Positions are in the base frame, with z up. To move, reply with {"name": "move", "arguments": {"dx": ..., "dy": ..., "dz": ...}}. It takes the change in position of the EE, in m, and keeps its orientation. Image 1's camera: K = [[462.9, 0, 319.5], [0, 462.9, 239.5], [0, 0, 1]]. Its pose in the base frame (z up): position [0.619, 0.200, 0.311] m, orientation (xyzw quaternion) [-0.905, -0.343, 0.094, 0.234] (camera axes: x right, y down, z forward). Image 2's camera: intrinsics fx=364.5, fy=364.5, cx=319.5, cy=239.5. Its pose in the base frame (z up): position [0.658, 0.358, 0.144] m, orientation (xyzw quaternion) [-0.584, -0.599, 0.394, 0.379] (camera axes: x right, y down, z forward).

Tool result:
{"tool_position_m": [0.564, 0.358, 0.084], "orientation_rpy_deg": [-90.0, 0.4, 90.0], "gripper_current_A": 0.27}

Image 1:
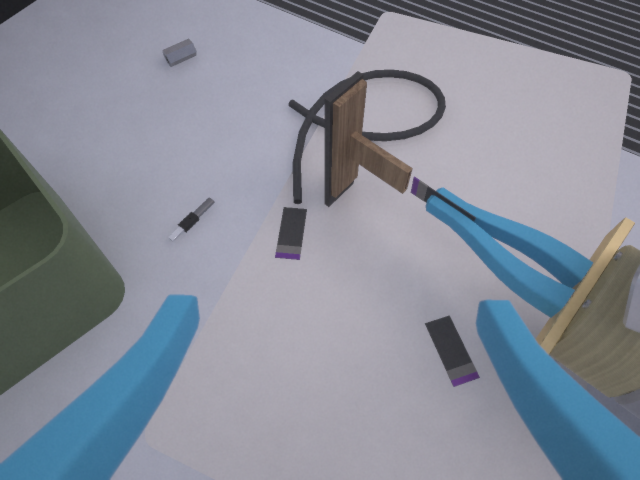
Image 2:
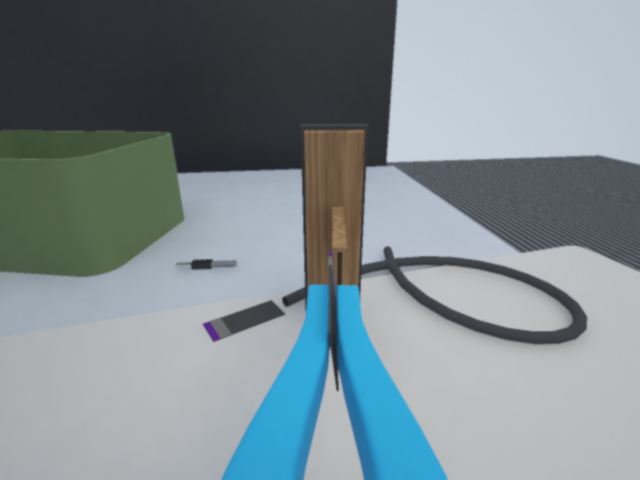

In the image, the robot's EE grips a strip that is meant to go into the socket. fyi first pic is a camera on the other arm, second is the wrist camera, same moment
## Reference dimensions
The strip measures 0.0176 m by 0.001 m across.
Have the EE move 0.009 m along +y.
{"name": "move", "arguments": {"dx": 0.000, "dy": 0.009, "dz": 0.000}}
